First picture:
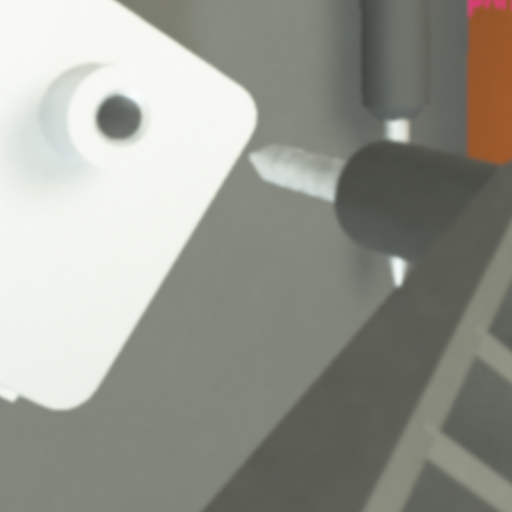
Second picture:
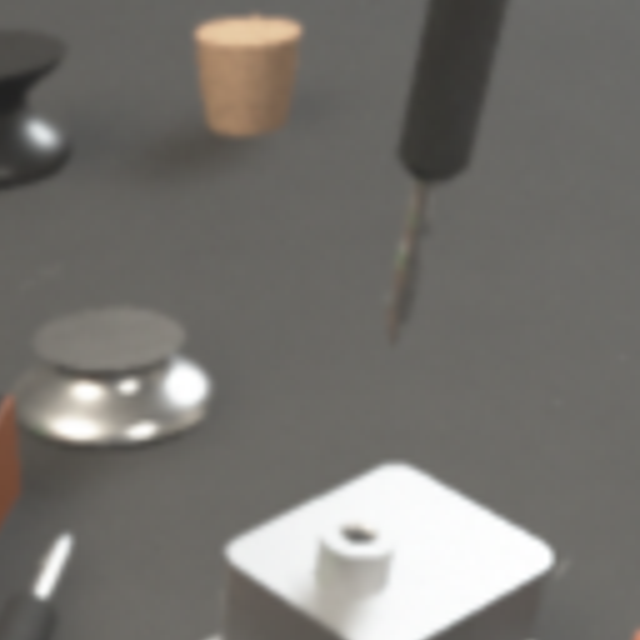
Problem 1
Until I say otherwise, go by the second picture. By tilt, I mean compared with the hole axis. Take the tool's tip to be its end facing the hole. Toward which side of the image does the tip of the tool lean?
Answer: Left
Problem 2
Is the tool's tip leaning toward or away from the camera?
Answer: It's leaning toward the camera.
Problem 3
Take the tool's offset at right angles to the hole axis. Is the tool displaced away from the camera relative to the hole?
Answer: Yes
